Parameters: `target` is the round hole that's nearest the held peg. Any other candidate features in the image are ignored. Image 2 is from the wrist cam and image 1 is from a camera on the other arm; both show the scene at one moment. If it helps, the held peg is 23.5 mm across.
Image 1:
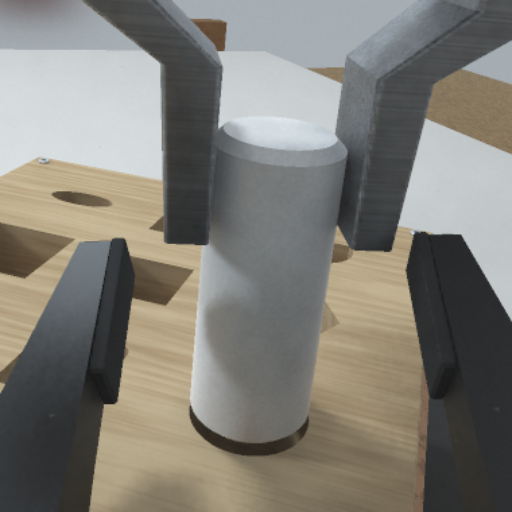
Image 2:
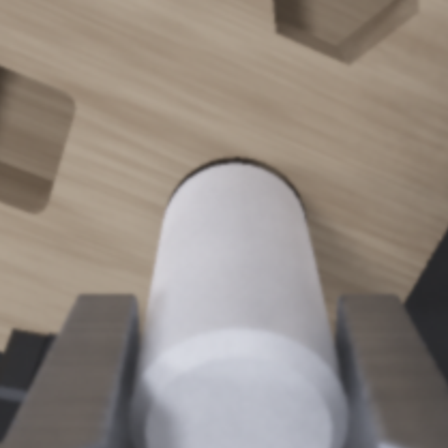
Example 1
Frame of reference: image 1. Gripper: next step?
It's lined up and straight, so guide it straight in.
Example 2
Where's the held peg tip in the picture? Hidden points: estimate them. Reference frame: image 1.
(248, 408)
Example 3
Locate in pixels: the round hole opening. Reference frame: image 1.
(249, 412)
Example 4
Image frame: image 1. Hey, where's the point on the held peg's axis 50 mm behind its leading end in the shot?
(275, 172)
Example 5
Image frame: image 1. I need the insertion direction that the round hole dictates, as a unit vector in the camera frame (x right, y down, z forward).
[-0.10, 0.94, 0.34]
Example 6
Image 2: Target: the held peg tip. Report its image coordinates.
(234, 230)
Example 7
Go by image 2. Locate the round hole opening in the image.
(235, 227)
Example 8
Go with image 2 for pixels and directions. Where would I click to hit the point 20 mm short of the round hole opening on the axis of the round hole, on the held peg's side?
(236, 279)
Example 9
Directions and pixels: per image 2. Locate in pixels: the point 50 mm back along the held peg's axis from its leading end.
(237, 397)
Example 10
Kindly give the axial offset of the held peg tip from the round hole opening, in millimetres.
1.0 mm
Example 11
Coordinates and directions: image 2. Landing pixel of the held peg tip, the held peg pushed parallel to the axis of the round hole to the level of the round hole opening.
(234, 227)
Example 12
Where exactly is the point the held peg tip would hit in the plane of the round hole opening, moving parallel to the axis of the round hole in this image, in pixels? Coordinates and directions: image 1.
(248, 412)
